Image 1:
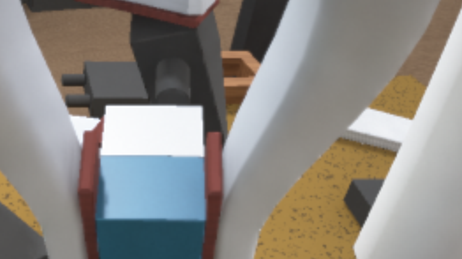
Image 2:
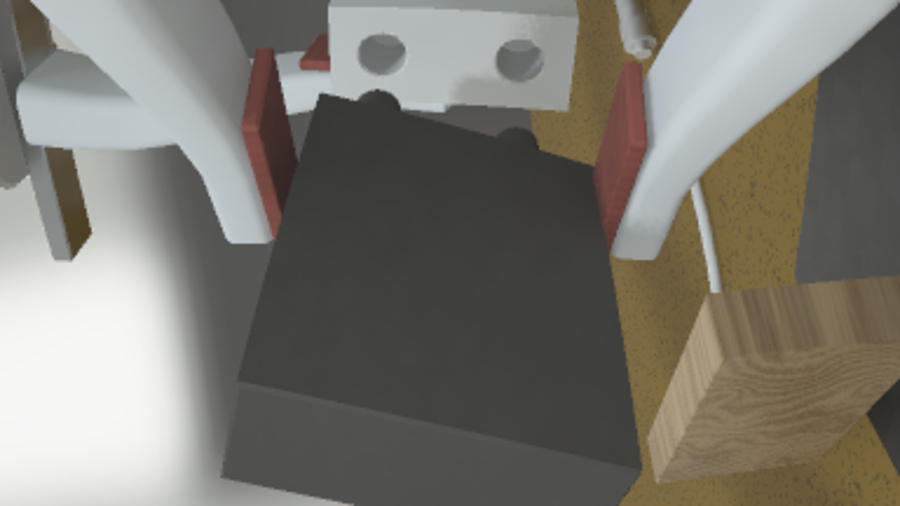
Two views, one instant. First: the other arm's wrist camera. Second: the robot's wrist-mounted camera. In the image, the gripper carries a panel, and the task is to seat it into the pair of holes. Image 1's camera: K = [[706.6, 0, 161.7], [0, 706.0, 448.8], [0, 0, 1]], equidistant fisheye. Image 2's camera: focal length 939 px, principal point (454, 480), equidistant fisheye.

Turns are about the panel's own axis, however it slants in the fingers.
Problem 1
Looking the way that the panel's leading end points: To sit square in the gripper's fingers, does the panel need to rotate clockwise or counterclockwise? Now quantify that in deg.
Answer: 15° counterclockwise
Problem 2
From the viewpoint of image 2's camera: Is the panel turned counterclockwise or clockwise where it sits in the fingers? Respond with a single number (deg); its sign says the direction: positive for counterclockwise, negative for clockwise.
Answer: -15
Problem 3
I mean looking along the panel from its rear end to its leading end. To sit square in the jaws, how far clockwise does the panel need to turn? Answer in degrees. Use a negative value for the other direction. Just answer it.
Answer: -15
